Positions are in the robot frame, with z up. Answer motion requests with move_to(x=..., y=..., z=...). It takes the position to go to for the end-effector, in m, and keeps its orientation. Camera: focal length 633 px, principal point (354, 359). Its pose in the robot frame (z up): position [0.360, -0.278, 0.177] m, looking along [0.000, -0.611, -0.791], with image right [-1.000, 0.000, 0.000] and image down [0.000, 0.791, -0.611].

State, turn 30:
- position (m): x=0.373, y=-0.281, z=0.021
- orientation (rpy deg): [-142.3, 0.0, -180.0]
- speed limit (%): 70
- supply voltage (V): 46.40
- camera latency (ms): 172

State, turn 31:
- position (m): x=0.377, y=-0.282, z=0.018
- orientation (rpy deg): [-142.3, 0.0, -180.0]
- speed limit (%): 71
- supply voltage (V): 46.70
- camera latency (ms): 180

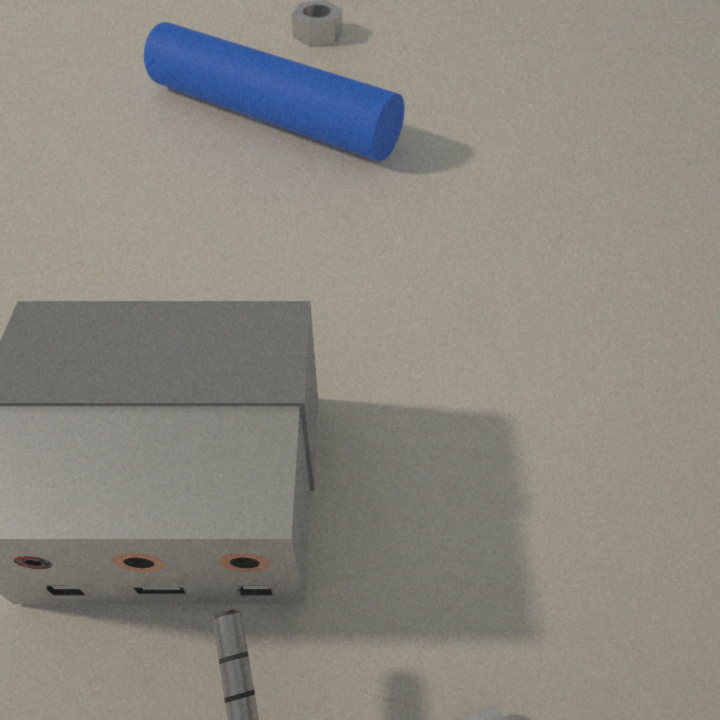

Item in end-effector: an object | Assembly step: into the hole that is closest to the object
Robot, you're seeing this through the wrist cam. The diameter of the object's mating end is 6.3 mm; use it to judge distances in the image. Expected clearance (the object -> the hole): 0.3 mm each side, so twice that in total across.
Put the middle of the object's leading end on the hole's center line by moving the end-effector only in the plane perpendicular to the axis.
move_to(x=0.374, y=-0.282, z=0.019)
